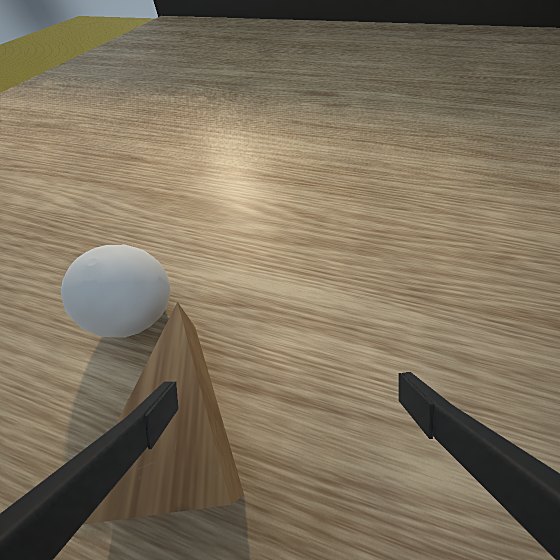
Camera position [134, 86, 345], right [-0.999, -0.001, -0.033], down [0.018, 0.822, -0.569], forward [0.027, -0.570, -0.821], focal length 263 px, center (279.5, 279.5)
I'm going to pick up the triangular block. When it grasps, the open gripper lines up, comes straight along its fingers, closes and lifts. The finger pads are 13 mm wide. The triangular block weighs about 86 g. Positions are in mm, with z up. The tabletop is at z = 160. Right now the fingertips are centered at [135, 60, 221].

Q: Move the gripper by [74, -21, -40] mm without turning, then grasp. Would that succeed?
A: Yes.

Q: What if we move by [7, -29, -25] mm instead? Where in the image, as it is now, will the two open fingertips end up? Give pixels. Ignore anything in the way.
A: [191, 351] and [358, 344]

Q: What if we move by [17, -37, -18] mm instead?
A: [173, 333] and [341, 326]
